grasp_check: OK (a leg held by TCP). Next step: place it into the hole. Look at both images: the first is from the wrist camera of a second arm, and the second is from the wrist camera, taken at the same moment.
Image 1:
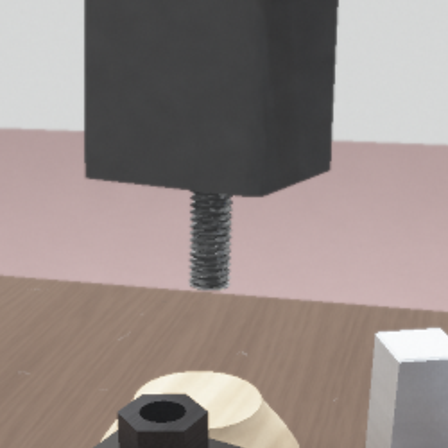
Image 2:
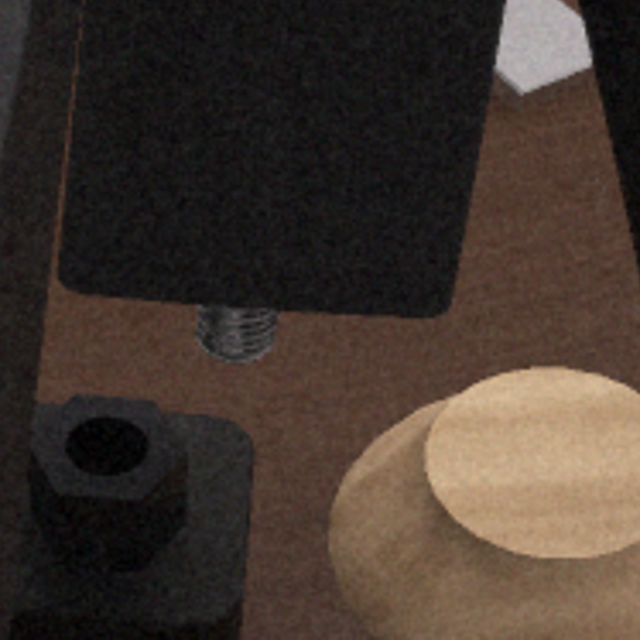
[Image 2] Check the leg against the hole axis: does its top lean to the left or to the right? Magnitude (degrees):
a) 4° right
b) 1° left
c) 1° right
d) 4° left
a

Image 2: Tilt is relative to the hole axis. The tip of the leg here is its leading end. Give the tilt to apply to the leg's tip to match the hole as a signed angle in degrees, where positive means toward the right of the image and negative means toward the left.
+4°

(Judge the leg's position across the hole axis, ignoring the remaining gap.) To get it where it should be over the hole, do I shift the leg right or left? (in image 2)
left

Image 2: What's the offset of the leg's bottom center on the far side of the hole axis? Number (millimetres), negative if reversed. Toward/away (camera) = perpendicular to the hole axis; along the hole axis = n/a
-4
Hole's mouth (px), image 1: [162, 411]
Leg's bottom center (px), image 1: [209, 285]
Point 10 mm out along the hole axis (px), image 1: [161, 363]
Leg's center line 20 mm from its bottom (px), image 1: [211, 177]
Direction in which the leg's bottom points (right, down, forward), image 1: [-0.02, 0.92, 0.40]
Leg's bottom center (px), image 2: [234, 338]
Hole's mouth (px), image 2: [106, 446]
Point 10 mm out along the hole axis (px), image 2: [106, 385]
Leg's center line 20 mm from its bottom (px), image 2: [255, 190]
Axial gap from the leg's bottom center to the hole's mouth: 22 mm
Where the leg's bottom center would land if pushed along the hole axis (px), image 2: [226, 474]
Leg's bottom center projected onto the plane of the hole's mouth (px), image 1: [210, 388]

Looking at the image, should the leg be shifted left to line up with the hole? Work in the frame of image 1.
Yes

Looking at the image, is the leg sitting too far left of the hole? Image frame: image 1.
No
